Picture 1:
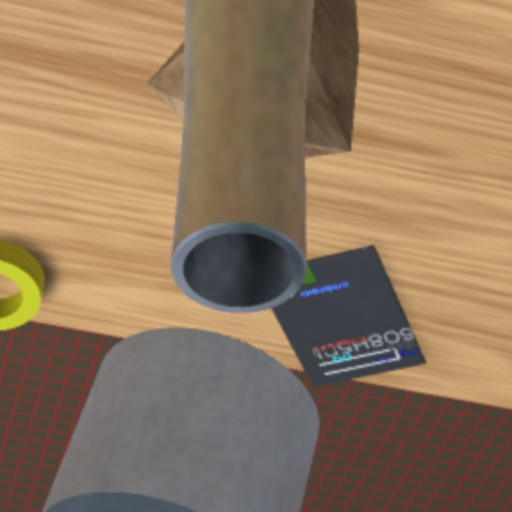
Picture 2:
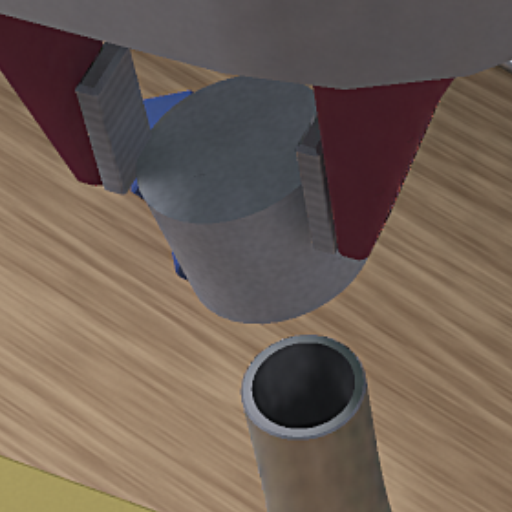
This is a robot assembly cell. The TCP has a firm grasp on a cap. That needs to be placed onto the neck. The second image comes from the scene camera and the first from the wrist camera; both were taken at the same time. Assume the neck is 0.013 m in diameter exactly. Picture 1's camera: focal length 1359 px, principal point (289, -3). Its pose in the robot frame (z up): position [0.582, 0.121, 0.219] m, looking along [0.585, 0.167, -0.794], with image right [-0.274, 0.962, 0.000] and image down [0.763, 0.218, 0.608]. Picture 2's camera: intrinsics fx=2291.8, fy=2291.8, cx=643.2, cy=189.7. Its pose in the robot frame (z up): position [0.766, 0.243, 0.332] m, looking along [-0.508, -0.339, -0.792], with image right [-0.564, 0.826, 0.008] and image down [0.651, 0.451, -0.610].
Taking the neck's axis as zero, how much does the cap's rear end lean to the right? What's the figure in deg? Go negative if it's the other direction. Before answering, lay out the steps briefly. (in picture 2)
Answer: Leading end at (282, 250)
10 mm back along its center line: (250, 183)
If it were straight, that would be at (270, 188)
The difference has a component of 18.9 px to the left
At about 10.66 px/mm, that's 18.9 / 10.66 = 1.8 mm
Its rear end leans asin(1.8 / 10) = 10° that way, so its leading end points to the right
So: -10
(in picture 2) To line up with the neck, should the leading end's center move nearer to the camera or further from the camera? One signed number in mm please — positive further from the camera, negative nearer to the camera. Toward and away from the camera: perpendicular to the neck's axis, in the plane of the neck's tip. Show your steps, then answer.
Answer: Picture 2: leading end at (282, 250), neck at (303, 385)
Picture 1: leading end at (208, 401), neck at (238, 270)
Let g be the gap along the axis, d the offset away from picture 2's camera, and s the offset to the right in picture 2
s ≈ 0.6 mm
In picture 2 it looks 13.4 mm out along the axis: 0.55 g + 0.83 d = 13.4
In picture 1 it looks 10.7 mm out along the axis: 0.75 g - 0.53 d - 0.38 s = 10.7
Solving: g = 17.7 mm, d = 4.4 mm
So: -4.4
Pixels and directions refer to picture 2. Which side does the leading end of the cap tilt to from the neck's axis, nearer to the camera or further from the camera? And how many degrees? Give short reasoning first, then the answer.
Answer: If it were straight, the cap would be seen about 37° from end-on
It's seen about 45° from end-on
Its rear end leans 45 - 37 = 8° further from the camera, so its leading end points nearer to the camera
So: nearer, 8 degrees
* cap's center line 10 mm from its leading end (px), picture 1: (175, 507)
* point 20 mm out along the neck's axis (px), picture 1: (231, 454)
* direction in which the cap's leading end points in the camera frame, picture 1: [0.21, -0.59, 0.78]
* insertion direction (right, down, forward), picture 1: [0.00, -0.61, 0.79]
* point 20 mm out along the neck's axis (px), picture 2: (280, 272)
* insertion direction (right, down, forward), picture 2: [-0.01, 0.61, 0.79]
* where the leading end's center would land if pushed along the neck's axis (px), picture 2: (302, 349)
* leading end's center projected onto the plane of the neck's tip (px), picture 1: (217, 241)
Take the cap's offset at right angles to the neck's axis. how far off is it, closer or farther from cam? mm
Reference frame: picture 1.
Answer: closer, 3.9 mm
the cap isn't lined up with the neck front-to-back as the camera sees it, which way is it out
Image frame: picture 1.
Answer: forward, toward the camera
